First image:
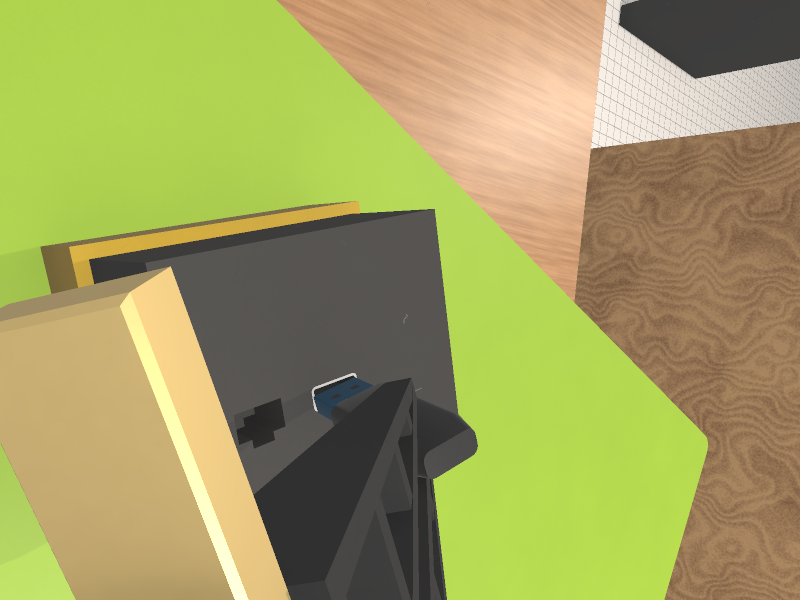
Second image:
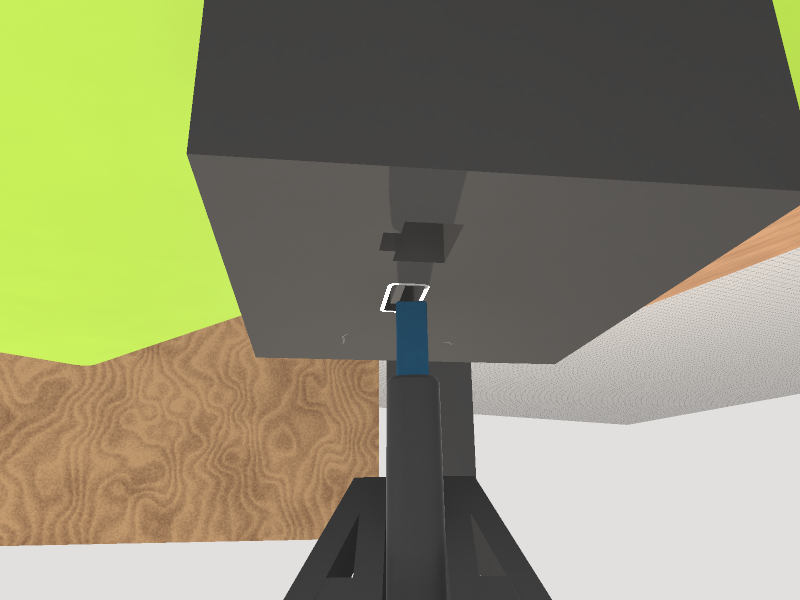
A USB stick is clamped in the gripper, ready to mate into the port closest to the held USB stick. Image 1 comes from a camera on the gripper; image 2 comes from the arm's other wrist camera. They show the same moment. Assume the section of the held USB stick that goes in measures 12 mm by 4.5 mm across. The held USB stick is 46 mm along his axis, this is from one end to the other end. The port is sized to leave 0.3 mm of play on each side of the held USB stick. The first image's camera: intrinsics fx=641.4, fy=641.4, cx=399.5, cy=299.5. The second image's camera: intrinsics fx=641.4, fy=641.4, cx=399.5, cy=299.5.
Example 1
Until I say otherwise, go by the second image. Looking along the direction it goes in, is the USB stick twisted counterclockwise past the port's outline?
Yes.
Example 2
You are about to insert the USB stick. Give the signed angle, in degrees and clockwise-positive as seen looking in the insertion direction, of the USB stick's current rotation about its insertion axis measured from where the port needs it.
-8°
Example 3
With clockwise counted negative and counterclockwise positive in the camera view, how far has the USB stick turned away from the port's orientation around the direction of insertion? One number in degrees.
+8°
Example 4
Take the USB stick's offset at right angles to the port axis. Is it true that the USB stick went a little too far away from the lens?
No
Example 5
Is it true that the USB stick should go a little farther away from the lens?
Yes
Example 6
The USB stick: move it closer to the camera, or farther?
Farther
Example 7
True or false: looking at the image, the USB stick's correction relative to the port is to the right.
False
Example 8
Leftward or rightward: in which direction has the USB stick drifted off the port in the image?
Rightward
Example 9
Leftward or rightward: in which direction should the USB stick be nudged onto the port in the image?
Leftward
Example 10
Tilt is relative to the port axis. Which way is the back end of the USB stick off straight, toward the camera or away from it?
Toward the camera, by 8°.
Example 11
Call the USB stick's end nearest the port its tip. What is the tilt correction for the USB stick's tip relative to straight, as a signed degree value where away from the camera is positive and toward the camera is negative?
-8°
